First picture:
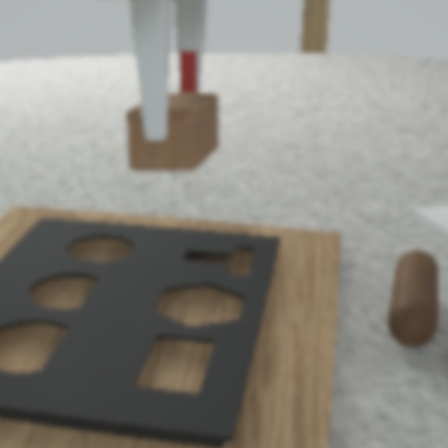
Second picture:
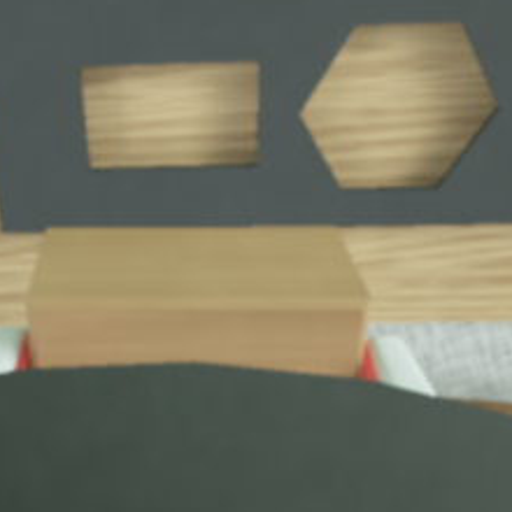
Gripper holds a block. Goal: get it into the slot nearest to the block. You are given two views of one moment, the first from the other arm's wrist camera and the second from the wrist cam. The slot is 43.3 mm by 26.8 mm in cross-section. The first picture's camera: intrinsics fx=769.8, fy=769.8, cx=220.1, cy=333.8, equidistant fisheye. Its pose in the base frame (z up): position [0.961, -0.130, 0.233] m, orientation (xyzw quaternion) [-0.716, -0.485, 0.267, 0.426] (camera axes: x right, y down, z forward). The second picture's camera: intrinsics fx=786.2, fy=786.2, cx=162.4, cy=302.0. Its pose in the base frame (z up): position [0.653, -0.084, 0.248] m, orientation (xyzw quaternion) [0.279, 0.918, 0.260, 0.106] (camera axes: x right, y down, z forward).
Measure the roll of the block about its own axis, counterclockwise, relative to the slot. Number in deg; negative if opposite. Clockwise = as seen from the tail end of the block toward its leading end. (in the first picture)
-2.7
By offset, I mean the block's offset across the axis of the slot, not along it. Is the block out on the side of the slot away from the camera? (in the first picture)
Yes
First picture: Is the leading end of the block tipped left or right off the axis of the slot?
right
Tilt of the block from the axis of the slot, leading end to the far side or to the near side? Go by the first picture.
near side
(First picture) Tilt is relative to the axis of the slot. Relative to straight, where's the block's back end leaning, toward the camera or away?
It's leaning away from the camera.
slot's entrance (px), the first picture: [176, 361]
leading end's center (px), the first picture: [176, 159]
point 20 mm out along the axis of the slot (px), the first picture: [176, 320]
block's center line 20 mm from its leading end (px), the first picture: [175, 108]
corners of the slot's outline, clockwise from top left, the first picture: [157, 333], [215, 340], [197, 393], [133, 385]
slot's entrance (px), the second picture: [170, 118]
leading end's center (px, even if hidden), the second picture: [189, 301]
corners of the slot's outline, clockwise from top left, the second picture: [78, 67], [259, 61], [257, 166], [89, 170]
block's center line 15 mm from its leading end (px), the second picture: [194, 354]
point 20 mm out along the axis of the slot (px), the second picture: [167, 148]
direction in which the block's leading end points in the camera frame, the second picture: [-0.01, -0.49, 0.87]
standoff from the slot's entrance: 87.4 mm
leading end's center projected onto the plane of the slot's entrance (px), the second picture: [197, 111]
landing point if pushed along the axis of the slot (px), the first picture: [175, 353]
